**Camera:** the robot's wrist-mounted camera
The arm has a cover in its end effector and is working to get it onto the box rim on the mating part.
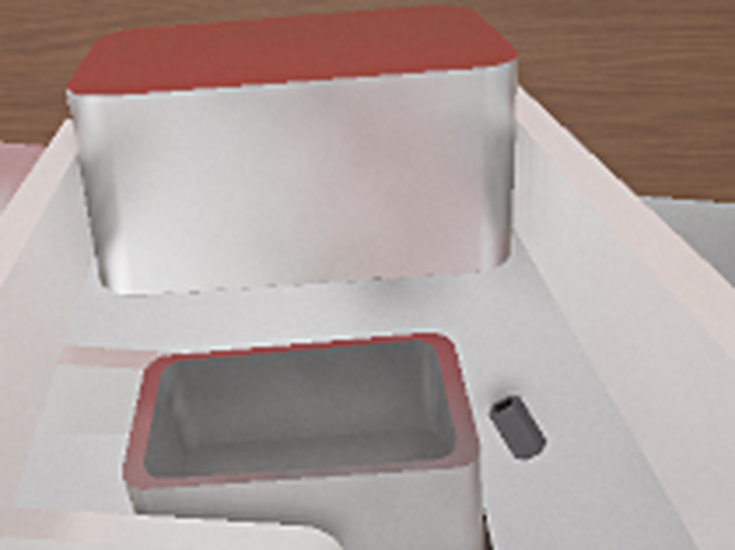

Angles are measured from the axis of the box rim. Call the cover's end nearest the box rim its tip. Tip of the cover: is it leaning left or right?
Left.
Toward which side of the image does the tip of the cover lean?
Left
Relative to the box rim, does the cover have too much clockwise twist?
No.
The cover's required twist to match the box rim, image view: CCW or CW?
CW
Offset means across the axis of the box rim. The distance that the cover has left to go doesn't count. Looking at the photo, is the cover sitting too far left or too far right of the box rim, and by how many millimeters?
Too far right, 5 mm
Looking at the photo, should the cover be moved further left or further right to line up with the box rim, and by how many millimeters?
Further left, 5 mm
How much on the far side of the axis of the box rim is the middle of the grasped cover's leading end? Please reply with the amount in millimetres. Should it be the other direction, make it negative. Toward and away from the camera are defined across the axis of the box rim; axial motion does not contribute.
8
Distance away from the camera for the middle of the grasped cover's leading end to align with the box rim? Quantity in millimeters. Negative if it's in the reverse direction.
-8
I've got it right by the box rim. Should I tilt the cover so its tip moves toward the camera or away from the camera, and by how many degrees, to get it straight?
Tip away from the camera, 5°
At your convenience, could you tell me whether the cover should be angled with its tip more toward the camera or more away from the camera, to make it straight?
Away
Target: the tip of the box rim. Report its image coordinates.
[296, 405]
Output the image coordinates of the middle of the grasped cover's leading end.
[299, 226]
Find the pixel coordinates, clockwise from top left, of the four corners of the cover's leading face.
[126, 192], [464, 168], [523, 271], [91, 300]
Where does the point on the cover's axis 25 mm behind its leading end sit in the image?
[288, 75]
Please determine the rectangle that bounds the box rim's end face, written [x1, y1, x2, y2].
[116, 330, 486, 491]
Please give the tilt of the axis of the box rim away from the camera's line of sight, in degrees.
44°
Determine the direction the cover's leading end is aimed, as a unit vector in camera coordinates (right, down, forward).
[0.08, 0.93, 0.35]
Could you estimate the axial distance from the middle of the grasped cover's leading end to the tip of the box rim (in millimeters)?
29 mm
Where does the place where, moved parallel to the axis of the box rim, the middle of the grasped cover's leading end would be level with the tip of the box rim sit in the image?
[320, 362]
